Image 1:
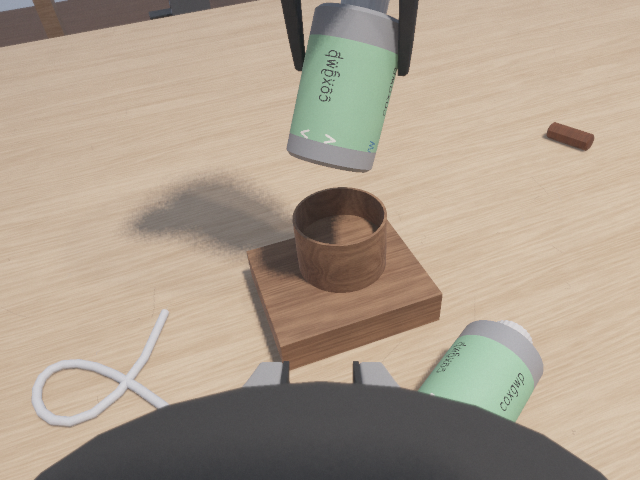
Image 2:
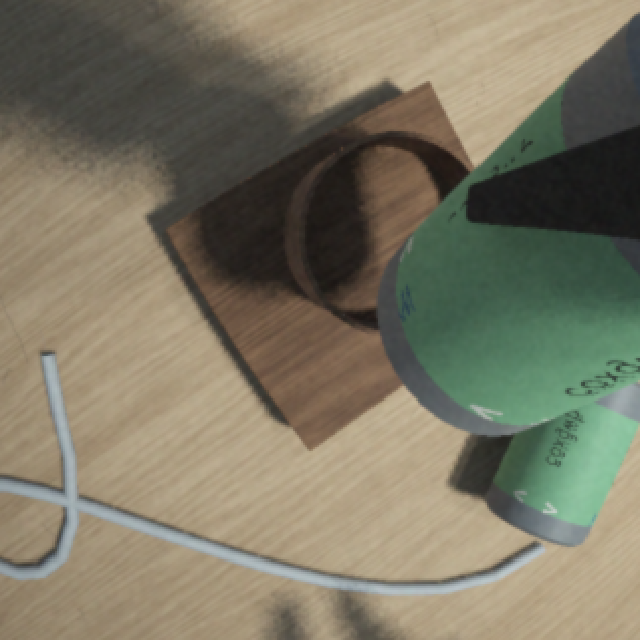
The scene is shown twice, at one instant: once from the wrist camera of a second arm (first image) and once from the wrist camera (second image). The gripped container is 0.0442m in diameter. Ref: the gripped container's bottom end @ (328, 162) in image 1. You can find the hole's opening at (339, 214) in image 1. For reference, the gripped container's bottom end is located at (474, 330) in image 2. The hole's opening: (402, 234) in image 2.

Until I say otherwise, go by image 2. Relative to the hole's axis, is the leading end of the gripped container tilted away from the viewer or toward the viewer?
Toward
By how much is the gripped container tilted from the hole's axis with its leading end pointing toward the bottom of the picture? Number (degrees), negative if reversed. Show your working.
Leading end at (474, 330)
30 mm back along its center line: (569, 265)
If it were straight, that would be at (551, 357)
The difference has a component of 93.4 px toward the top of the picture
At about 6.19 px/mm, that's 93.4 / 6.19 = 15.1 mm
Its rear end leans asin(15.1 / 30) = 30° that way, so its leading end points toward the bottom of the picture
Final answer: 30
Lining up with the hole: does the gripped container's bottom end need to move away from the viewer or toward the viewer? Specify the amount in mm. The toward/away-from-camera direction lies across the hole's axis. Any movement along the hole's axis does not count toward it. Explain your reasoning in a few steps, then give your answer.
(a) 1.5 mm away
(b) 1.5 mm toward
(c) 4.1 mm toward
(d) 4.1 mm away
Image 2: leading end at (474, 330), hole at (402, 234)
Image 1: leading end at (328, 162), hole at (339, 214)
Let g be the gap along the axis, d the offset away from image 2's camera, and s the offset downward in image 2
s ≈ 18.3 mm
In image 2 it looks 14.5 mm out along the axis: 0.29 g + 0.94 d - 0.18 s = 14.5
In image 1 it looks 26.5 mm out along the axis: 0.79 g - 0.25 d - 0.57 s = 26.5
Solving: g = 48.0 mm, d = 4.1 mm
Final answer: c
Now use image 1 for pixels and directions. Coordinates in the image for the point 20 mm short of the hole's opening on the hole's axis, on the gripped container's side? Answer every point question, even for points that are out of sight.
(337, 186)
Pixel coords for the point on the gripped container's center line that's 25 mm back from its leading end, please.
(339, 112)
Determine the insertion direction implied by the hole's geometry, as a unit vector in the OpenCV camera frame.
[0.07, 0.75, 0.66]
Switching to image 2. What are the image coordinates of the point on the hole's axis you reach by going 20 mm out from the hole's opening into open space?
(427, 235)
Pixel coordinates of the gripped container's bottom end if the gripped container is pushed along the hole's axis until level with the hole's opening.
(402, 303)
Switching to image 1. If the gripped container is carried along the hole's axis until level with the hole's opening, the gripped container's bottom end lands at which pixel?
(333, 234)
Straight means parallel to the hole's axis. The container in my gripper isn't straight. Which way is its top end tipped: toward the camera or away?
Away from the camera.
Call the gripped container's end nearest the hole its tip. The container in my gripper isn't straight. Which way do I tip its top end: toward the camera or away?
Toward the camera.
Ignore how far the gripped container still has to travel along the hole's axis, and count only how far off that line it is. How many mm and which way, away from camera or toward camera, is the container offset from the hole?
18.2 mm toward the camera.
